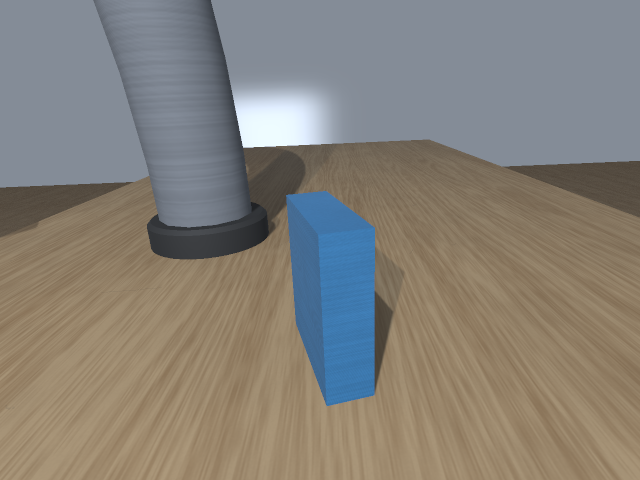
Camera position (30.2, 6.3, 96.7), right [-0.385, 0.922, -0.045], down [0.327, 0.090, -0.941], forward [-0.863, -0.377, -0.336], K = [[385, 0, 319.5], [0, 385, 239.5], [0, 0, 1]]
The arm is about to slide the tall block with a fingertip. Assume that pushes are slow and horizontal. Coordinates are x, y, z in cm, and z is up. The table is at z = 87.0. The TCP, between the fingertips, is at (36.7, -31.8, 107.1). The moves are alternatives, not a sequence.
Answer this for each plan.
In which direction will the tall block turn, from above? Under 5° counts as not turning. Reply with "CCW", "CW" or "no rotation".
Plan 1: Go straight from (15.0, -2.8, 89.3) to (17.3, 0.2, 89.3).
no rotation
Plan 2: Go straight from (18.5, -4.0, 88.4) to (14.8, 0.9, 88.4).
CW
